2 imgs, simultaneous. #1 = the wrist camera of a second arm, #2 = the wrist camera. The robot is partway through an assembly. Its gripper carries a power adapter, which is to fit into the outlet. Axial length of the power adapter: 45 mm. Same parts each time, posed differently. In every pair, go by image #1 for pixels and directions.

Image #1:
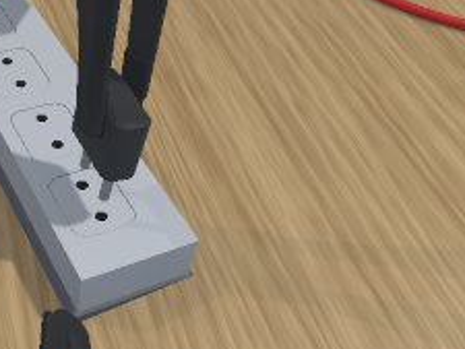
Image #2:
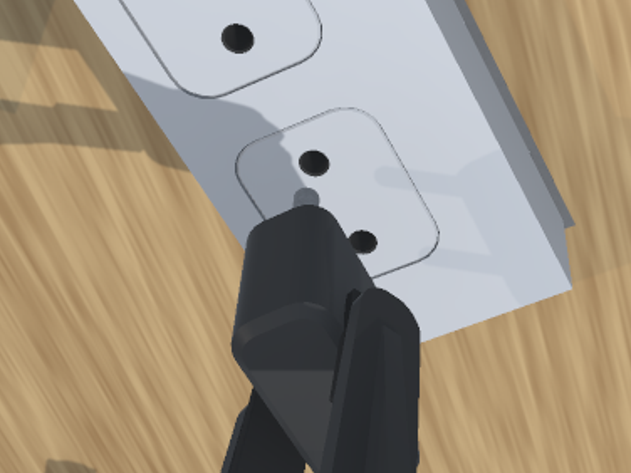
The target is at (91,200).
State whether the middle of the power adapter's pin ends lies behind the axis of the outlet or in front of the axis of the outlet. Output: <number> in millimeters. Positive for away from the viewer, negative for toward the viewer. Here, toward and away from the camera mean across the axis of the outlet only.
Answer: 0.0
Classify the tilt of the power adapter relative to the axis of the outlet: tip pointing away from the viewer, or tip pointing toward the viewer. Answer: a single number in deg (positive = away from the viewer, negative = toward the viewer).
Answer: -4
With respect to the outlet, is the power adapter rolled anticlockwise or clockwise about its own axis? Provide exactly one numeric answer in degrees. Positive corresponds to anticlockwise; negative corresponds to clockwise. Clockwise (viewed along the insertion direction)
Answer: -1
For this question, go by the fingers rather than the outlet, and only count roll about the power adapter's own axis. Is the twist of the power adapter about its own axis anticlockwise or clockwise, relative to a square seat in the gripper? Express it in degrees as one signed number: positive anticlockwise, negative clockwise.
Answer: -26
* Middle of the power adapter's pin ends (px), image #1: (93,182)
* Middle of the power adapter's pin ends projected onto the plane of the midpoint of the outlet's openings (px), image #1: (91,200)

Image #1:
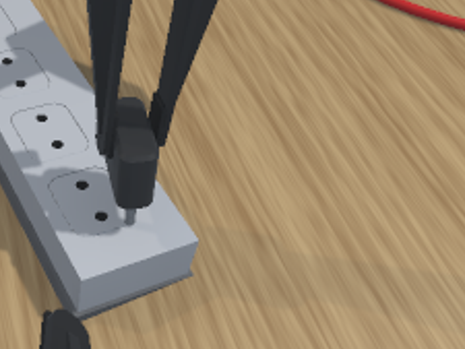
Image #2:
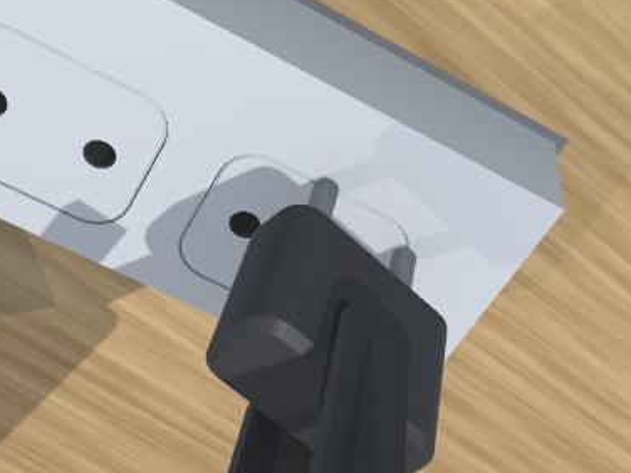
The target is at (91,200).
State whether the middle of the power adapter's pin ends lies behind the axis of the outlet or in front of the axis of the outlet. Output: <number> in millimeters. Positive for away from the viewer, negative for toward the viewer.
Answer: -0.4
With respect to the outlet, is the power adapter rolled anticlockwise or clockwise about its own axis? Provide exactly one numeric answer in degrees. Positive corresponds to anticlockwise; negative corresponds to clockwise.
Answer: -16
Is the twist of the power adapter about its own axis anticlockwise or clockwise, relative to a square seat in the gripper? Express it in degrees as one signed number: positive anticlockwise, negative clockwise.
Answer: -7
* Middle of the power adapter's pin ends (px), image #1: (125,205)
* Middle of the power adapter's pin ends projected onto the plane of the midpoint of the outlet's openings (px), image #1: (125,205)

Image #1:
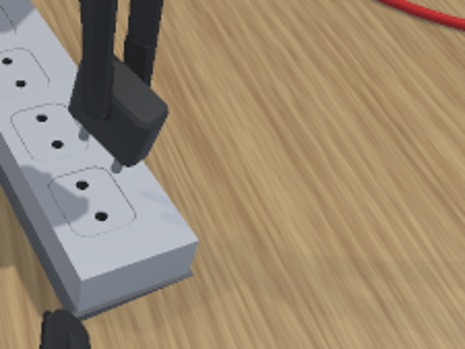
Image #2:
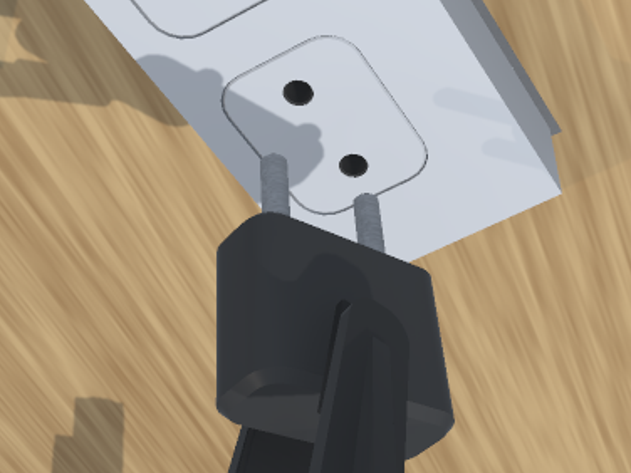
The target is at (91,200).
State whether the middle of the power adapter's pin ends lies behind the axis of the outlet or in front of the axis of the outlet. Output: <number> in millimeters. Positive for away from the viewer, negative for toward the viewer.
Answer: +5.2
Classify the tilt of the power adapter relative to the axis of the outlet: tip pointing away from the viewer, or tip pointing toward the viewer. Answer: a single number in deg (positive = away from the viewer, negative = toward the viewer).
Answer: +14
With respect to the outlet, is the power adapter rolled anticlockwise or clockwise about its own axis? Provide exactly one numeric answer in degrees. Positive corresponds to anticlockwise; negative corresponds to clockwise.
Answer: +20
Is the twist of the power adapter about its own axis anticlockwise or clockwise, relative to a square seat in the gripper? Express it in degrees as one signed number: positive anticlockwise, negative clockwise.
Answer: +1
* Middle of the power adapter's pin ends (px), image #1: (99,153)
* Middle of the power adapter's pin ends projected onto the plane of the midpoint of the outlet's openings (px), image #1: (94,191)

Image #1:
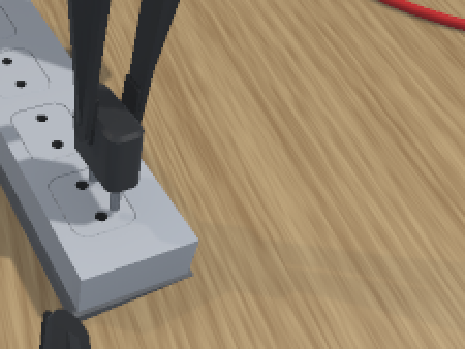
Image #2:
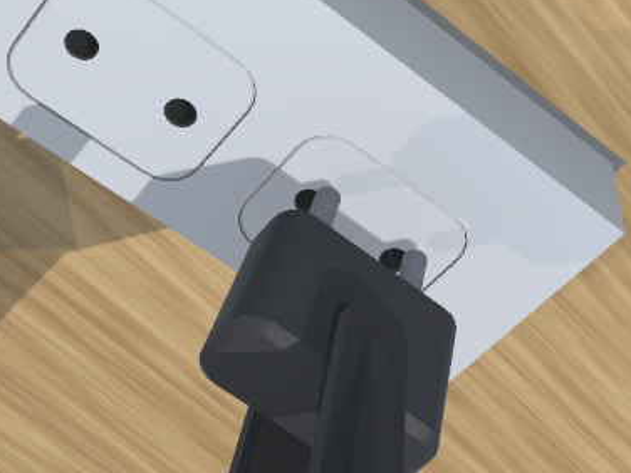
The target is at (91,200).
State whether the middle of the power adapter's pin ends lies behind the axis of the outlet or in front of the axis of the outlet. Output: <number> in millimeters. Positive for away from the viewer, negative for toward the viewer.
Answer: +1.9
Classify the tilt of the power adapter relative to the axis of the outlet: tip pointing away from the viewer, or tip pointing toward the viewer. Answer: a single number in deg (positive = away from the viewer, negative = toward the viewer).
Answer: -2
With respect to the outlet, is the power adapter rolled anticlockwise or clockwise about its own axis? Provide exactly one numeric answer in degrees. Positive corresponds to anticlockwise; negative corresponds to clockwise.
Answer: +1
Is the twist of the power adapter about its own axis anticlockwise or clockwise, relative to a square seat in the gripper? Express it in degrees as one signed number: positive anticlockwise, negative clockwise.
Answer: +1
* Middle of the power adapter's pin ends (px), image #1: (103,193)
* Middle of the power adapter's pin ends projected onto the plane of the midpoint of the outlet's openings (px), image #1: (103,198)

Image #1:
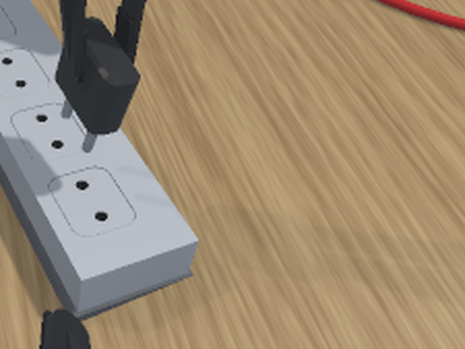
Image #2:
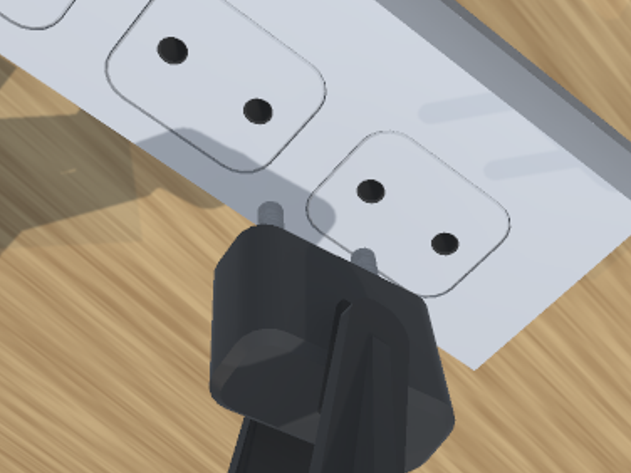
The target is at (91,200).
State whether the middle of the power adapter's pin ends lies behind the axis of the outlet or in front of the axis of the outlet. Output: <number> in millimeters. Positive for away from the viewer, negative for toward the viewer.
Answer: +16.2
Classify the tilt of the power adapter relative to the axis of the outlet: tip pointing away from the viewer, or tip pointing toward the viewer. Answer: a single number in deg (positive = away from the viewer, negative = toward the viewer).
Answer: +3
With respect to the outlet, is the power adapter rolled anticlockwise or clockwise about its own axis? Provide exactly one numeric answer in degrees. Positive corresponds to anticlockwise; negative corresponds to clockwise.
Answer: +4
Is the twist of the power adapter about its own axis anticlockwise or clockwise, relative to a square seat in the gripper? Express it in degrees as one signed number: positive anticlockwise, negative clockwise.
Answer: +3
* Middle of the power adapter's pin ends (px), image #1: (75,132)
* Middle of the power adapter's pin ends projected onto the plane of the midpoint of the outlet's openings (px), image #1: (72,171)
